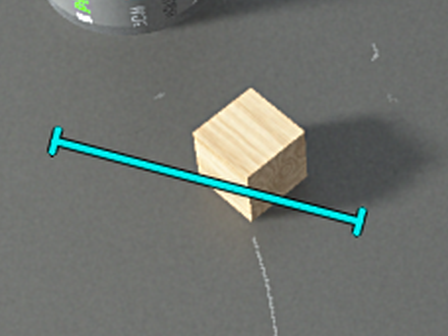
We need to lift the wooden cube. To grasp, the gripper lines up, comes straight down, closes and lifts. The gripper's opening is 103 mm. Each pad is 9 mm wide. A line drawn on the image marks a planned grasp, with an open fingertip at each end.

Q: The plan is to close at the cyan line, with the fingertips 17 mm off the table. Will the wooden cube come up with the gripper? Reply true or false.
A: false
